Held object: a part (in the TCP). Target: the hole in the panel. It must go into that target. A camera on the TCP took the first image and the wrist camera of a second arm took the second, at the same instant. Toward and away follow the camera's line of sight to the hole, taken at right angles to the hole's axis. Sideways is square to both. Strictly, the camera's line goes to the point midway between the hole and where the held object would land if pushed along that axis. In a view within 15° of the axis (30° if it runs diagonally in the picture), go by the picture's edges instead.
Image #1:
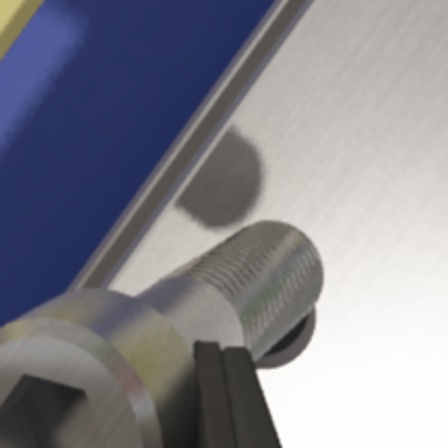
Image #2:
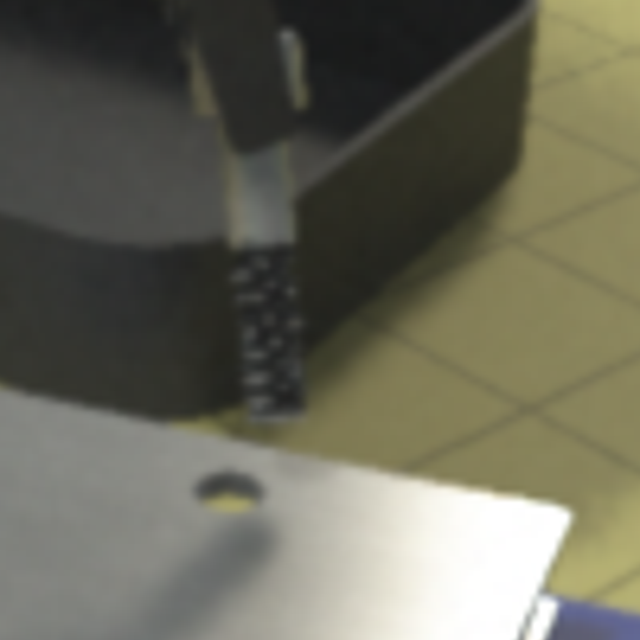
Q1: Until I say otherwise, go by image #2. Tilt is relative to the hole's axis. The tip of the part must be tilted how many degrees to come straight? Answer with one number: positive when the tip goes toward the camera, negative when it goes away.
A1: -24°
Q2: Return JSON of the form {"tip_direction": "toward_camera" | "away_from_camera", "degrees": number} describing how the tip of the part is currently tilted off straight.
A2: {"tip_direction": "toward_camera", "degrees": 24}
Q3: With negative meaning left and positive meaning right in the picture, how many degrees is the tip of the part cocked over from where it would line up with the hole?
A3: 7°
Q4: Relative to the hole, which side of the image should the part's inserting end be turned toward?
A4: Left
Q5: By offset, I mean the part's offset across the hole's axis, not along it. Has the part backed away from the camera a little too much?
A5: Yes
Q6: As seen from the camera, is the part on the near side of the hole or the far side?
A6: far
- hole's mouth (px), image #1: (262, 315)
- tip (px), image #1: (276, 269)
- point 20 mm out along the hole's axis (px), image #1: (292, 377)
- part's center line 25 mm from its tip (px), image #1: (186, 336)
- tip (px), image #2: (278, 417)
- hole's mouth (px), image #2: (229, 491)
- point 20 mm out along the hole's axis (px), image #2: (231, 371)
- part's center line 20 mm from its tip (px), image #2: (265, 276)
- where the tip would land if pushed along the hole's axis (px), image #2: (276, 484)
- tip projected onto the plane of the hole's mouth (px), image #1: (260, 242)
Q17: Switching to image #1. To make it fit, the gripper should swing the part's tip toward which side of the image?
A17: Left
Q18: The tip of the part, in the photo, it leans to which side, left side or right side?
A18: right
